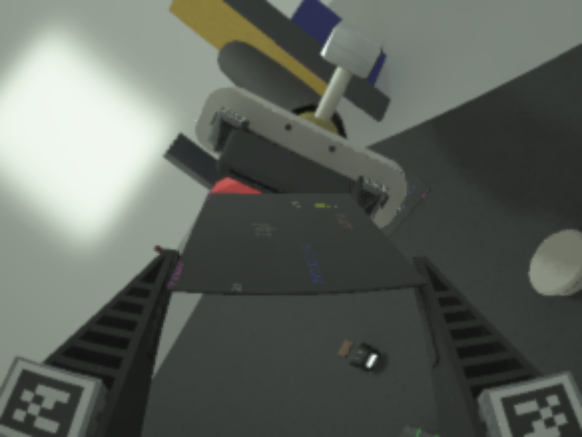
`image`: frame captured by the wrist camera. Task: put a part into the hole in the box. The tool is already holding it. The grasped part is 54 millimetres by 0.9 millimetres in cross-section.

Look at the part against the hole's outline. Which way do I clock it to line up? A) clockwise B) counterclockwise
A
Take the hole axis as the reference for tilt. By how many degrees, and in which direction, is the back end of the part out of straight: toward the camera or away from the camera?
20°, toward the camera
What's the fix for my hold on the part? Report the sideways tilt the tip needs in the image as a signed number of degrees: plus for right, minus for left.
5°
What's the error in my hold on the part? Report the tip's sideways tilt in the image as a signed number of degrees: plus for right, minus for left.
-5°
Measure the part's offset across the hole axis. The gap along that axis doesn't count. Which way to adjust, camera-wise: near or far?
Far.
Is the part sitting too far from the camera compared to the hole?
No
